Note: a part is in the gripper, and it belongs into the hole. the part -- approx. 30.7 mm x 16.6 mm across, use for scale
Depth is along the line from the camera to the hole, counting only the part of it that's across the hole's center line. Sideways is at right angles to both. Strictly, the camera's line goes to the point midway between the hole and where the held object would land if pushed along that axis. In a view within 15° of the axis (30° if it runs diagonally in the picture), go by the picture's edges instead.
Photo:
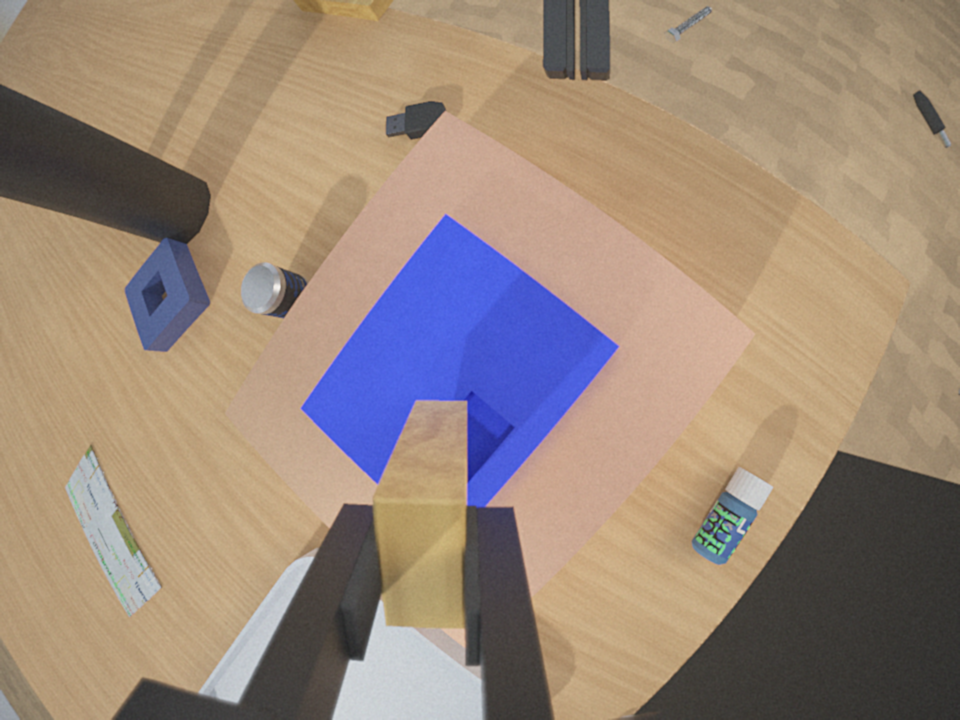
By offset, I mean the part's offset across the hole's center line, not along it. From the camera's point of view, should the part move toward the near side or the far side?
Toward the near side.
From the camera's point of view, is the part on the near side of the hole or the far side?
The far side.
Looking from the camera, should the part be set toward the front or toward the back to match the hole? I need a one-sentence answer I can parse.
It should be set toward the front.
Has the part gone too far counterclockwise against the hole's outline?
Yes
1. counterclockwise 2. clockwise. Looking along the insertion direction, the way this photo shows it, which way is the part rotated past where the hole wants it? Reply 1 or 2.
1
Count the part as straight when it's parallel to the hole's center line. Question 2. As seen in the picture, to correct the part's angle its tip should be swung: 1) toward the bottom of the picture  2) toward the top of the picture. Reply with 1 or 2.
1
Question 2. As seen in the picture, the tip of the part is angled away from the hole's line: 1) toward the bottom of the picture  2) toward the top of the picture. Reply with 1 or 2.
2
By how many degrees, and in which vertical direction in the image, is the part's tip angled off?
16° up
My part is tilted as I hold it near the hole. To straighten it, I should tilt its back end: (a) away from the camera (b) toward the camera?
a
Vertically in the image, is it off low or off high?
High
